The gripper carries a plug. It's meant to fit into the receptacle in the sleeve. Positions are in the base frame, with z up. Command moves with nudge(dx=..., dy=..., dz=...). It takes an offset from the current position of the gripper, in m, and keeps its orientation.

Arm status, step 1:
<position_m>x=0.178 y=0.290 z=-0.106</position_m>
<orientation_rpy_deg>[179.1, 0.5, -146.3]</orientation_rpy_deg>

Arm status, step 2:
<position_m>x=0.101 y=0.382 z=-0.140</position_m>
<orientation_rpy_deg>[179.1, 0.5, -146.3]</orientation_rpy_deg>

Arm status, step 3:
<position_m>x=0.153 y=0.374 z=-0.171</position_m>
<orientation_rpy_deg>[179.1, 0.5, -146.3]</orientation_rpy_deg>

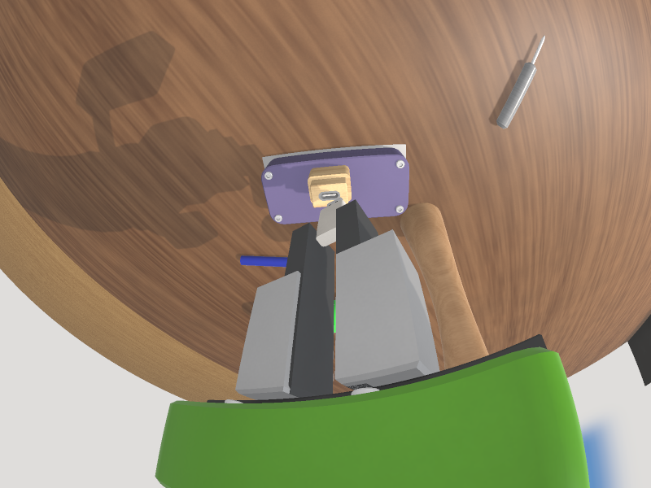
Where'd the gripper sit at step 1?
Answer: x=0.178 y=0.290 z=-0.106
